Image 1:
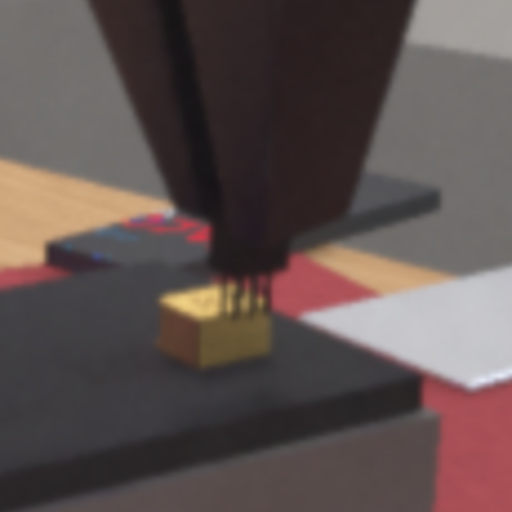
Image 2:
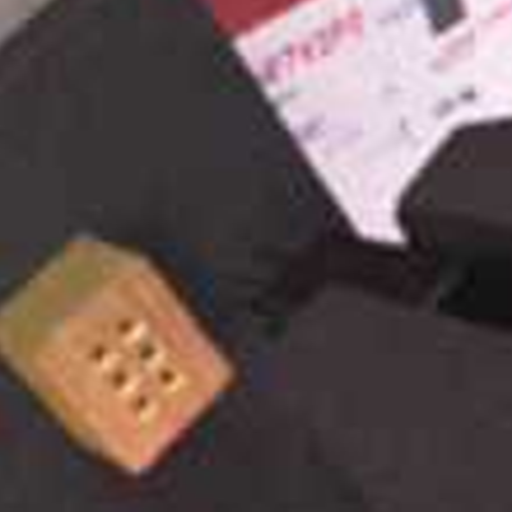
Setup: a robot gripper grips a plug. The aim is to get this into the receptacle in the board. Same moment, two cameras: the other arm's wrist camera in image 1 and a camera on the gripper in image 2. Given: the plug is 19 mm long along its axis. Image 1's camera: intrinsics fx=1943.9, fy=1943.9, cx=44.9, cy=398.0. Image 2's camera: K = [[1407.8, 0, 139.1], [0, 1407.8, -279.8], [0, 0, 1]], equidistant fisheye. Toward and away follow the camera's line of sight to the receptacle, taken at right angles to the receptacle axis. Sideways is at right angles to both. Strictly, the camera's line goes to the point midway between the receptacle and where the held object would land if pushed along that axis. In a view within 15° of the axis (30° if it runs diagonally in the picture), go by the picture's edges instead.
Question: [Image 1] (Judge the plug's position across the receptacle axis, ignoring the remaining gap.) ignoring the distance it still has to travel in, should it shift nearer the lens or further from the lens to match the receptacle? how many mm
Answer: further from the lens, 9.0 mm

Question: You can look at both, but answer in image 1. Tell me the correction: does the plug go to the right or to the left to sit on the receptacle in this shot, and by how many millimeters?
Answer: To the left, 4.0 millimeters

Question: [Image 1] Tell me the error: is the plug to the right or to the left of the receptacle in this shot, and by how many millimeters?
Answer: To the right, 4.0 millimeters

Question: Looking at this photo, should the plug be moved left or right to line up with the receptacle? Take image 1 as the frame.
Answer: It should be moved left.
